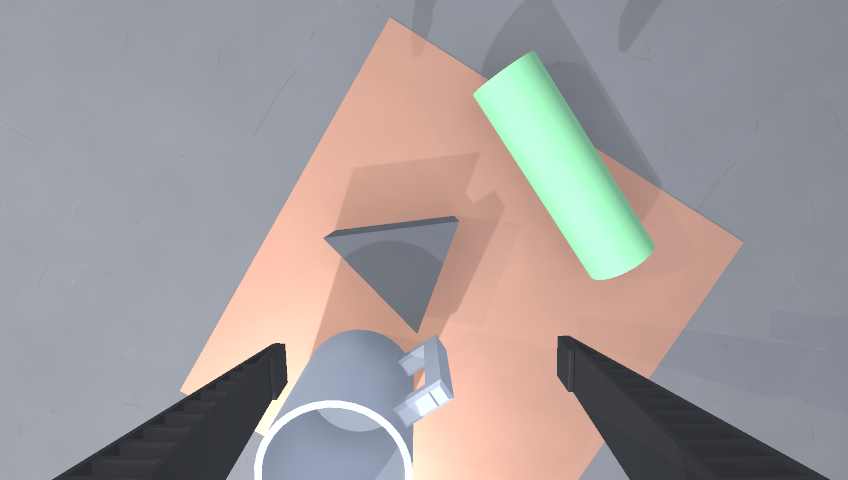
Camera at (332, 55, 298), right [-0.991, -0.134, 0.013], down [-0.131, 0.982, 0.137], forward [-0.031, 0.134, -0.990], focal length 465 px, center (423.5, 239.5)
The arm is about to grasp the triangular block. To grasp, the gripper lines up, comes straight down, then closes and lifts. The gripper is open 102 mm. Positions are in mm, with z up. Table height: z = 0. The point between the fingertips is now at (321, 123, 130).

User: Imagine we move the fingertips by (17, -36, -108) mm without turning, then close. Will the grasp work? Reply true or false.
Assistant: true

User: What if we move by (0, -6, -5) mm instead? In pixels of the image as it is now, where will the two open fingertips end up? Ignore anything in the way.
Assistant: (291, 343) and (555, 336)

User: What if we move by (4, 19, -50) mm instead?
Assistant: (302, 357) and (510, 351)

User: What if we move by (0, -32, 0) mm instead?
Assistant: (295, 280) and (571, 273)

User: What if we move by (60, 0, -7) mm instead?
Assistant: (138, 336) and (400, 329)

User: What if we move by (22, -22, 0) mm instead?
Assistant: (233, 300) and (509, 293)

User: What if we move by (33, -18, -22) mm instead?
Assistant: (227, 291) and (471, 285)

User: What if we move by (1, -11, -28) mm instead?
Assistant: (305, 312) and (540, 306)
